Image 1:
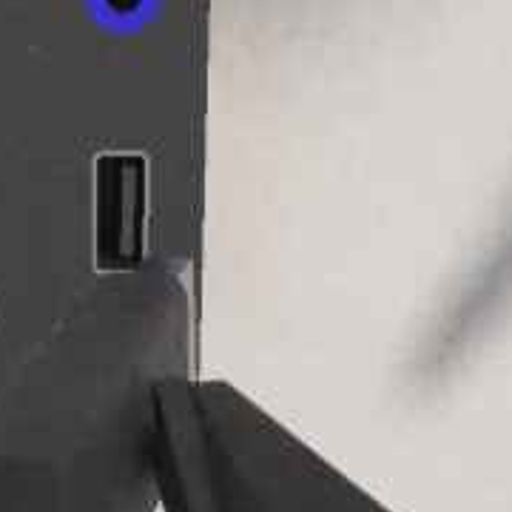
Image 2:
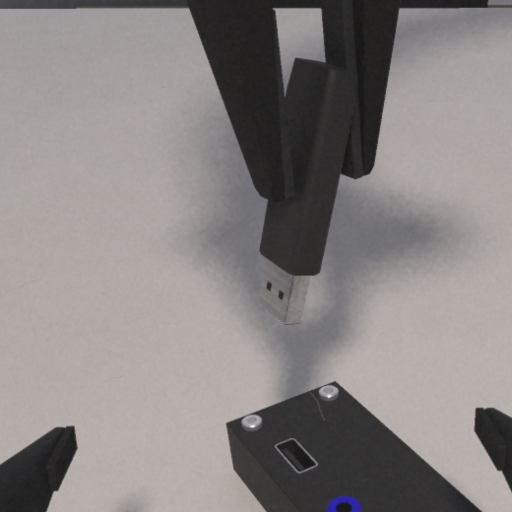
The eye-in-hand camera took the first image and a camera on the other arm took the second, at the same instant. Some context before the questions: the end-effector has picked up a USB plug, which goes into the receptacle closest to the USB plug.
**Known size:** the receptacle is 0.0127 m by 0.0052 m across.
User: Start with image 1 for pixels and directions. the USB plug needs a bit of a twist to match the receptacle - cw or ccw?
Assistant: cw
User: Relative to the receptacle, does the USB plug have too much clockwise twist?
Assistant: No.
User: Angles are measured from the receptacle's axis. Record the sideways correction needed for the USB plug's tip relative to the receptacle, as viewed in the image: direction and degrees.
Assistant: Left, 17°
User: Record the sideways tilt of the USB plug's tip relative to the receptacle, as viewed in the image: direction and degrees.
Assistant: Right, 17°
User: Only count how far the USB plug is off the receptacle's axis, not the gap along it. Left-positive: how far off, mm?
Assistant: -1 mm
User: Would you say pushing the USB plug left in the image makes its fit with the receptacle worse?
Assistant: No
